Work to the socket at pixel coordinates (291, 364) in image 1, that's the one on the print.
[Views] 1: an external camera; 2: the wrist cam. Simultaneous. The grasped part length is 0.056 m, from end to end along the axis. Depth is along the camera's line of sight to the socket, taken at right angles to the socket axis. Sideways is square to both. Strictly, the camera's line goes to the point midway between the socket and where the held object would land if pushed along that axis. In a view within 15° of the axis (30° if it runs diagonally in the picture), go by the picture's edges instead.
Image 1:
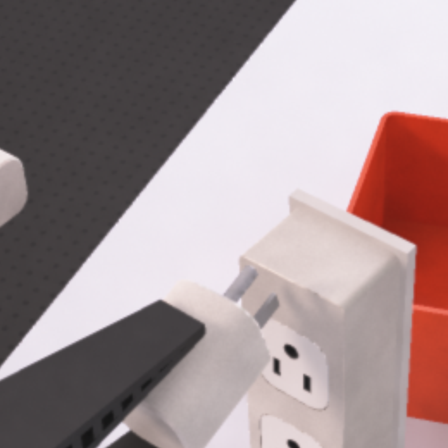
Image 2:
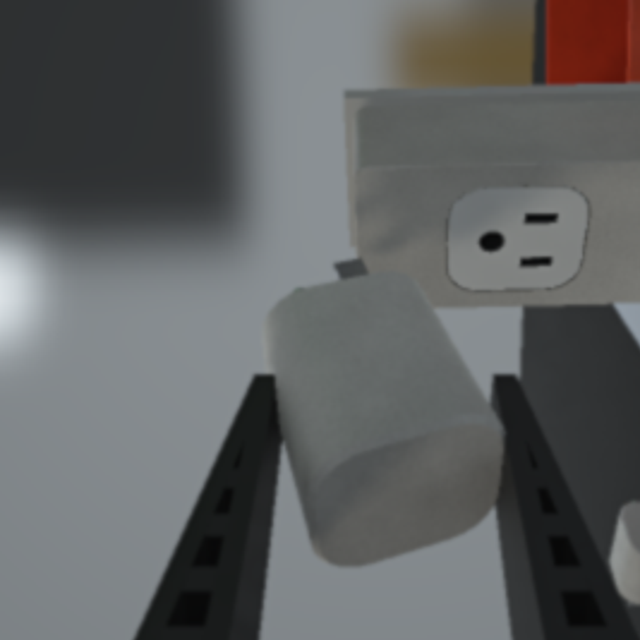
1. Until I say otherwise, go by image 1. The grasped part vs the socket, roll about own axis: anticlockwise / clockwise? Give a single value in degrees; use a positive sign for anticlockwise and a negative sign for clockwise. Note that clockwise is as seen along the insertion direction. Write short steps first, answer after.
Across its leading end, its midline runs from (238, 270) to (275, 289)
Matched to the socket, that would run from (238, 271) to (275, 289)
So it's rolled about 1° clockwise
Final answer: -1
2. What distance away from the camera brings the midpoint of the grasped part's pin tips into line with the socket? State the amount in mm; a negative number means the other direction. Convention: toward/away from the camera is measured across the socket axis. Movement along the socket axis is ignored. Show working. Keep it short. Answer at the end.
Image 1: leading end at (256, 280), socket at (291, 364)
Image 2: leading end at (325, 289), socket at (516, 241)
Let g be the gap along the axis, d the offset away from image 1's camera, and s the offset downward in image 1
s ≈ -26.8 mm
In image 1 it looks -9.7 mm out along the axis: 0.85 g + 0.53 d + 0.02 s = -9.7
In image 2 it looks -43.5 mm across the axis (right is positive): 0.64 d + 0.77 s = -43.5
Solving: g = 11.5 mm, d = -35.7 mm
Final answer: 35.7
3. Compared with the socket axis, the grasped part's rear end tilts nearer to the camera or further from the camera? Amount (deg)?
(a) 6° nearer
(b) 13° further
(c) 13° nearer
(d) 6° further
b
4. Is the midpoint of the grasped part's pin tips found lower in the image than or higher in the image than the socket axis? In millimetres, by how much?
Higher, 26.8 mm
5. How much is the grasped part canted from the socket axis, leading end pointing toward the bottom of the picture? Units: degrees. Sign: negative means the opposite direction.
-10
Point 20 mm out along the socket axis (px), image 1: (253, 400)
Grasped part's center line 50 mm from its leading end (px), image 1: (157, 408)
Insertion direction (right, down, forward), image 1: [0.61, -0.58, 0.54]
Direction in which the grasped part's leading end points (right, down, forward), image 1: [0.57, -0.76, 0.32]
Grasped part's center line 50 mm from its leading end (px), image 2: (400, 468)
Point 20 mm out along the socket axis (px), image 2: (533, 298)
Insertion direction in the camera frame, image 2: [-0.03, -0.53, 0.85]
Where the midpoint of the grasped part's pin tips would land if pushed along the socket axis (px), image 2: (327, 256)
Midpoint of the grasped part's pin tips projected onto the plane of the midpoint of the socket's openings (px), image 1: (280, 259)
